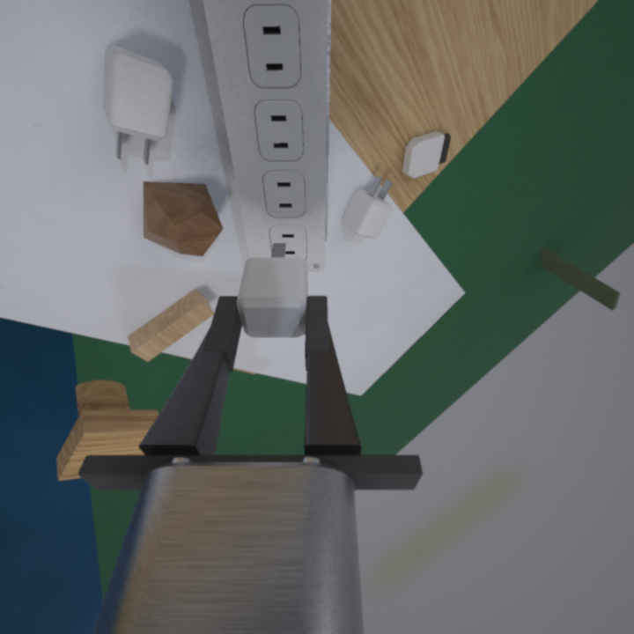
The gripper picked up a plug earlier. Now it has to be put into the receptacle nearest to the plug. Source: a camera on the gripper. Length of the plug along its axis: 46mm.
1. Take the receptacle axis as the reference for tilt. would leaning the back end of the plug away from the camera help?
no
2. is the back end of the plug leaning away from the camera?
yes
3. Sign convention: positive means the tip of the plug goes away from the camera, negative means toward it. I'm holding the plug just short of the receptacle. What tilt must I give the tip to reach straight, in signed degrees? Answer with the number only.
2
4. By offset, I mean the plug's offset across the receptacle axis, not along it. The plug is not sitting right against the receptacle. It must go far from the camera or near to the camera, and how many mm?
Near to the camera, by 7.7 mm.
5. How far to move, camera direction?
7.7 mm toward the camera.
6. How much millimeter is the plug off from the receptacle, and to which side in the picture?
1.8 mm to the right
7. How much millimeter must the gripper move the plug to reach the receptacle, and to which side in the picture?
1.8 mm to the left
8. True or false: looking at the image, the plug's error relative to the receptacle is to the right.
True
